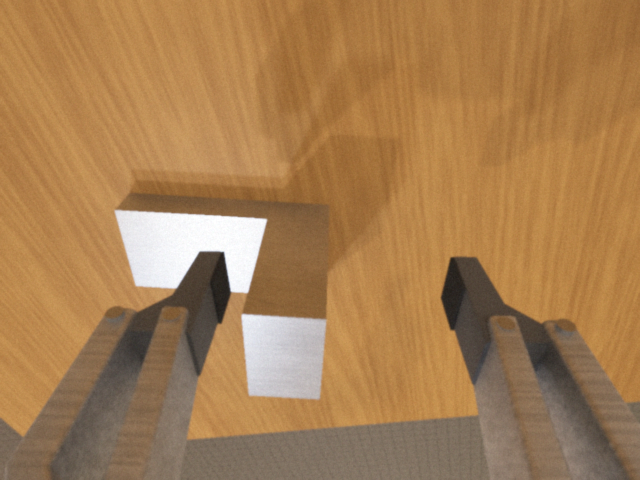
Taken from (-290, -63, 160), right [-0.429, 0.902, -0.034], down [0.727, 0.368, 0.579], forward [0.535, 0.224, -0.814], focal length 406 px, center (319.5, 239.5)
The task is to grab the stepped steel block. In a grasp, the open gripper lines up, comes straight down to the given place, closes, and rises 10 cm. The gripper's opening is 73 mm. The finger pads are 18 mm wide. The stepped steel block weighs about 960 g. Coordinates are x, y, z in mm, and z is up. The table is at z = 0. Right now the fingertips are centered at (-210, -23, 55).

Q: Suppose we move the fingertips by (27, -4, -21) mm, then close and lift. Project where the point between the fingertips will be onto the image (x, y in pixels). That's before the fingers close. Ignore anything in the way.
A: (296, 282)

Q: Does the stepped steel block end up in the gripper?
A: Yes.

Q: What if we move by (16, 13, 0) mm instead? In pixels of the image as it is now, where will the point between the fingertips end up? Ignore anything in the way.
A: (348, 317)

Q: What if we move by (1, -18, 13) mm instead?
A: (281, 284)

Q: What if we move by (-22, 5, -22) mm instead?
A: (378, 197)

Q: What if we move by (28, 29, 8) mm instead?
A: (371, 365)

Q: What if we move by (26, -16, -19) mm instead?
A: (270, 273)

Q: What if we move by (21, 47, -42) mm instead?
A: (405, 282)

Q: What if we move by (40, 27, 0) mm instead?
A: (351, 366)
